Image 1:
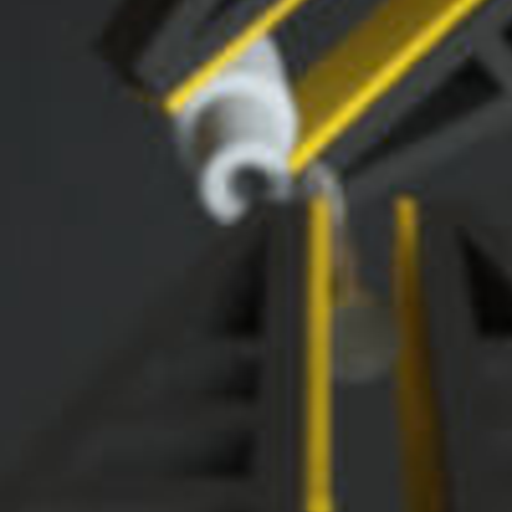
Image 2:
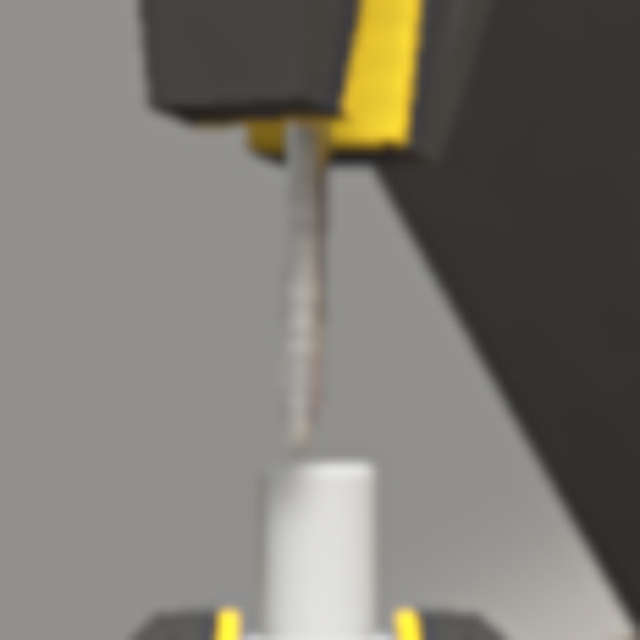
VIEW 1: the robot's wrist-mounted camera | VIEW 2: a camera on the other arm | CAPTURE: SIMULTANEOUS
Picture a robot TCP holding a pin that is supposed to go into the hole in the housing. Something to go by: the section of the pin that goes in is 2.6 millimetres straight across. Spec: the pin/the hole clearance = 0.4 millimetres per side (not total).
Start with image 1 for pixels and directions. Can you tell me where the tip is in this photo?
(312,162)
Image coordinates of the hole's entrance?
(247,187)
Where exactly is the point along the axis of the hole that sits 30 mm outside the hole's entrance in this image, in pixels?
(290,388)
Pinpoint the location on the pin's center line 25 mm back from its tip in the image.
(350,311)
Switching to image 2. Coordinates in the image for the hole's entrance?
(317,466)
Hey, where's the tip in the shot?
(298,461)
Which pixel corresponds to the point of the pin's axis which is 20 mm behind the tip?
(308,137)
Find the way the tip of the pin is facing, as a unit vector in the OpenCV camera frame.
[-0.03, 0.99, -0.10]
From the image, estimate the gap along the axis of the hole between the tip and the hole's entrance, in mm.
0.2 mm
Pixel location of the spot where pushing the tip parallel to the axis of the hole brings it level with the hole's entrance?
(298,464)
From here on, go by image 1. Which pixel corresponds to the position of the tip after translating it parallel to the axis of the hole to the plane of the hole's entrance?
(312,161)
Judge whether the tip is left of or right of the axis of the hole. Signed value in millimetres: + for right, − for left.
5.5
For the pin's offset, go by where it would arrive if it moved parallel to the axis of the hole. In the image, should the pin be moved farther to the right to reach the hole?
No
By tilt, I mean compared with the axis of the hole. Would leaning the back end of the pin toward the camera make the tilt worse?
Yes
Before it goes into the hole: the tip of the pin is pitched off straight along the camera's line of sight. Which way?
Away from the lens
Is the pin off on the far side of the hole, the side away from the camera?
No
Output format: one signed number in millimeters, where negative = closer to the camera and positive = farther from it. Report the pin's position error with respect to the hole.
-0.8
